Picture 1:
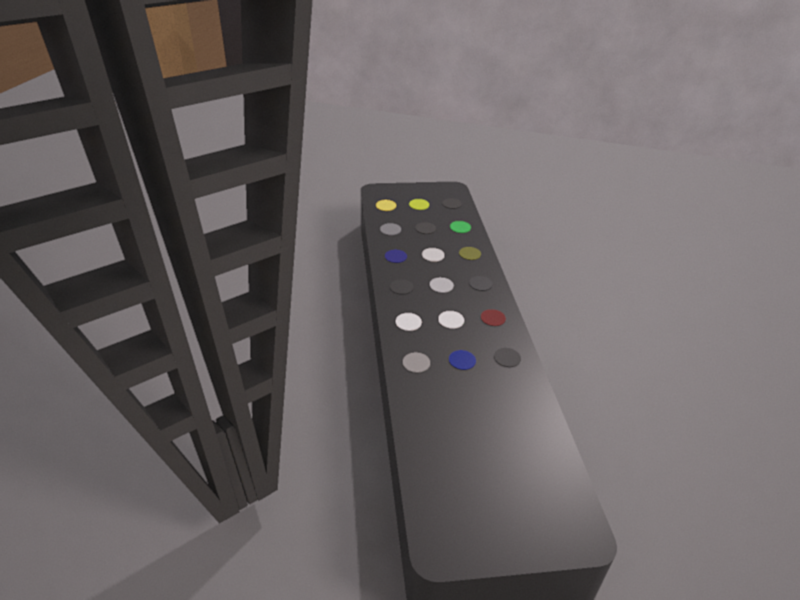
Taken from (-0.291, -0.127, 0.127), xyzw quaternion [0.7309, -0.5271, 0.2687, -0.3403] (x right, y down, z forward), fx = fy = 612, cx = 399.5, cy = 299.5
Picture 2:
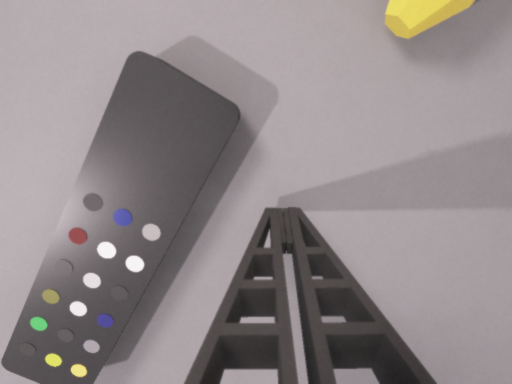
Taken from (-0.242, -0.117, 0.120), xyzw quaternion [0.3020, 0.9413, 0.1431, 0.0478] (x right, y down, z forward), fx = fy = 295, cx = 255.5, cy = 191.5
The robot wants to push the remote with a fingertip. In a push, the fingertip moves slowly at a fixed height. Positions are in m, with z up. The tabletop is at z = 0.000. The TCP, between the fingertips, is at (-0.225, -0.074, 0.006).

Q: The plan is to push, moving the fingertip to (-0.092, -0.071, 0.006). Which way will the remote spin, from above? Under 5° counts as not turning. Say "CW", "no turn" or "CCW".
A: CW
